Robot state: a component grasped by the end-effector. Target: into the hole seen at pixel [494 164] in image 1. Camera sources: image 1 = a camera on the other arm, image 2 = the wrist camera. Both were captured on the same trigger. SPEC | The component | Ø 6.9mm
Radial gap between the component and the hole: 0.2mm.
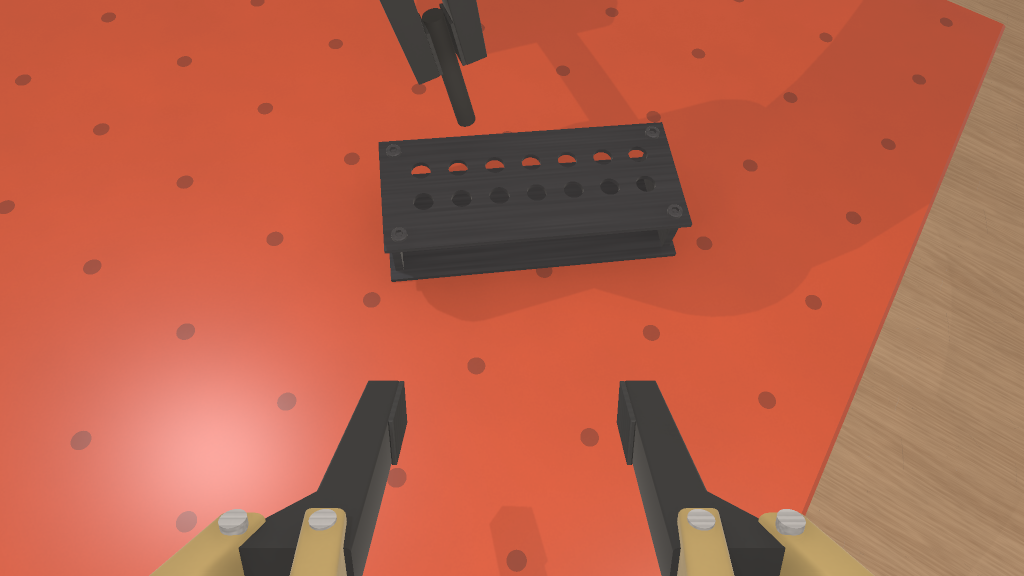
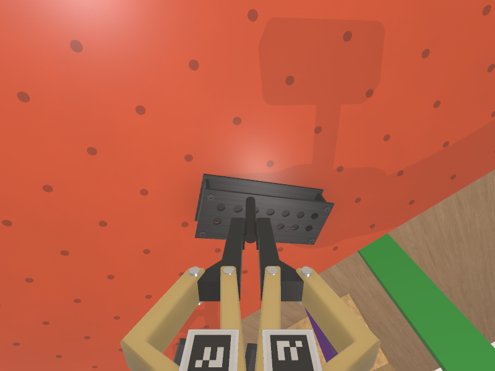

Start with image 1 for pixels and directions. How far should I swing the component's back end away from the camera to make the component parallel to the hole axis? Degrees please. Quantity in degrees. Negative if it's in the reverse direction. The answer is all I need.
-4
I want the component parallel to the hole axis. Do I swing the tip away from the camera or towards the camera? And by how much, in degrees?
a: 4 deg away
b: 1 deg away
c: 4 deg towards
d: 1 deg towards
a
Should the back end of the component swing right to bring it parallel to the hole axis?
yes
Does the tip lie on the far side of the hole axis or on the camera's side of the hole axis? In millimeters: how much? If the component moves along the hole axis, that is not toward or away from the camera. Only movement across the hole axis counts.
far side, 13.6 mm
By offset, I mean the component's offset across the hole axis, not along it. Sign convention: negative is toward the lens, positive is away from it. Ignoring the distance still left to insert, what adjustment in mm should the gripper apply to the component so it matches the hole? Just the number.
-13.6
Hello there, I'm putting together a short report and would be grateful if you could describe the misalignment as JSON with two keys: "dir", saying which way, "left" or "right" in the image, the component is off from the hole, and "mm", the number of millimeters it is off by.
{"dir": "left", "mm": 10.8}
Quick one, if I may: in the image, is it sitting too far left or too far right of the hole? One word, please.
left
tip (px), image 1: [466, 119]
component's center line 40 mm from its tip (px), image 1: [437, 30]
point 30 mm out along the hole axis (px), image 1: [497, 109]
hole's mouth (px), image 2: [254, 210]
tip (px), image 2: [250, 200]
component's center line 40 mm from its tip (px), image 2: [250, 232]
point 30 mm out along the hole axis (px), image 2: [263, 236]
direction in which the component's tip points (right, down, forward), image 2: [0.00, -0.40, 0.91]
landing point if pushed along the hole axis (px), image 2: [248, 194]
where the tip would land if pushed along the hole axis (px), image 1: [466, 135]
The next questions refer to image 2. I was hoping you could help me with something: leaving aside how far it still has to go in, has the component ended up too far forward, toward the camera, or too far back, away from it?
forward
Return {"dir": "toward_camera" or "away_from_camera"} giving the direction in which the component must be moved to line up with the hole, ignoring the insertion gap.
{"dir": "away_from_camera"}
